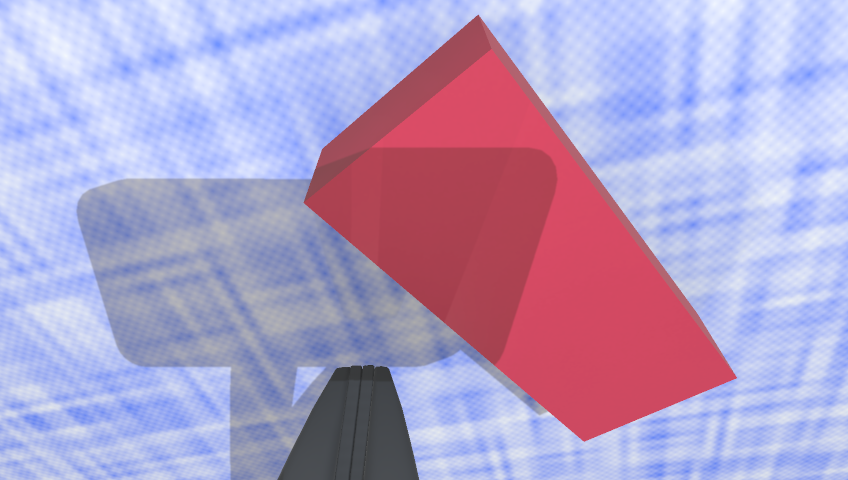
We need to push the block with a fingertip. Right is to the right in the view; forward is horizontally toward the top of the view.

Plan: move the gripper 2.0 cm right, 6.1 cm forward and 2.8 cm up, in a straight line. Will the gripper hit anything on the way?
No
